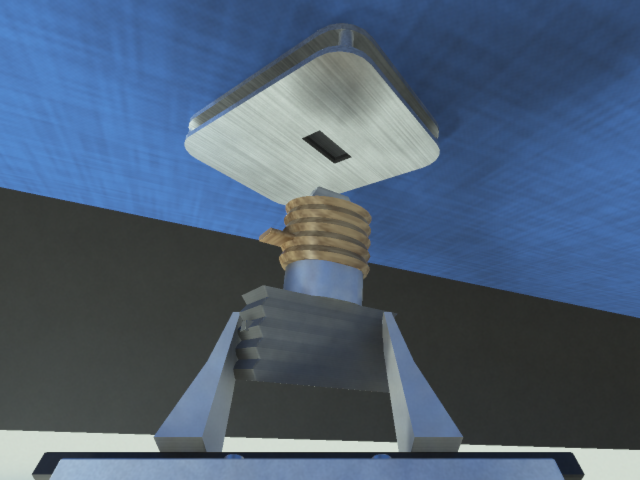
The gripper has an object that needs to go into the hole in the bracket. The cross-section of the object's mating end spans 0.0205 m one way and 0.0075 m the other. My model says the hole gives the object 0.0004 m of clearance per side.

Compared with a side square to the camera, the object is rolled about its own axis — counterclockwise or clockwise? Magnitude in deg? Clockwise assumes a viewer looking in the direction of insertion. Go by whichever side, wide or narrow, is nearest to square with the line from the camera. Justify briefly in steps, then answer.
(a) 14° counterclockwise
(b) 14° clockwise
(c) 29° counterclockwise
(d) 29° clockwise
Across its tip, its midline runs from [315, 188] to [344, 199]
Square to the camera, that would run from [313, 192] to [347, 195]
So it's rolled about 29° clockwise
=> d

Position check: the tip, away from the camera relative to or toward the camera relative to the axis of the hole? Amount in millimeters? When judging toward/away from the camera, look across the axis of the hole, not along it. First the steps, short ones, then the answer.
Tip at [330, 194], hole at [327, 148]
Gap along the axis ≈ 23.2 mm
Pushed straight in, it lands at [334, 147]
Its miss has a component of 1.6 px toward the camera
Scale that way ≈ 1.35 px/mm
Offset = 1.6 / 1.35 = 1.2 mm
=> toward, 1.2 mm

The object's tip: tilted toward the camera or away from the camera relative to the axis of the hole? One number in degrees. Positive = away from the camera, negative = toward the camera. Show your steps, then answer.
Tip at [330, 194]
50 mm back along its center line: [320, 314]
If it were straight, that would be at [321, 314]
The difference has a component of 0.1 px toward the camera
At about 0.48 px/mm, that's 0.1 / 0.48 = 0.2 mm
Its rear end leans asin(0.2 / 50) = 0° that way
=> 0

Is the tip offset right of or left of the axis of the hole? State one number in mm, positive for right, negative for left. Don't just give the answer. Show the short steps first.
Tip at [330, 194], hole at [327, 148]
Gap along the axis ≈ 23.2 mm
Pushed straight in, it lands at [334, 147]
Its miss has a component of 6.5 px right
Scale that way ≈ 2.28 px/mm
Offset = 6.5 / 2.28 = 2.9 mm
=> 2.9

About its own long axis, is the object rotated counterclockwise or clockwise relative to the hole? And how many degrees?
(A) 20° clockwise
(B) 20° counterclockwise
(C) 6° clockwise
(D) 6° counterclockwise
B

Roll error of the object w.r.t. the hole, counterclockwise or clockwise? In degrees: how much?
counterclockwise, 20°

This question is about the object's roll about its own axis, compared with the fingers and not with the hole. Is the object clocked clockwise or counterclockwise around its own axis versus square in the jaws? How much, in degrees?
clockwise, 30°
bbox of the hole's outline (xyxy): [304, 132, 349, 162]
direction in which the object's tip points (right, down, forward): [0.08, -0.93, 0.36]
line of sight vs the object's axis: 61°
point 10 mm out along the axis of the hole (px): [325, 167]
